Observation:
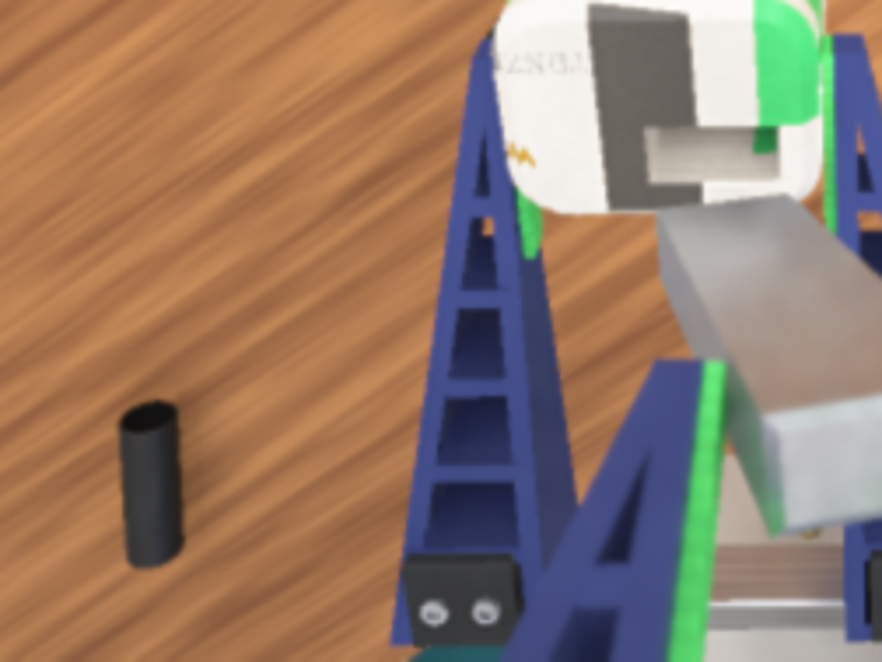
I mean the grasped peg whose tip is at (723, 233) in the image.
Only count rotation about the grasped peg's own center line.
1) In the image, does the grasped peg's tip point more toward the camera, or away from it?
away
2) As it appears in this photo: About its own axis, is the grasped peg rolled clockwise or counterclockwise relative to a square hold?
counterclockwise
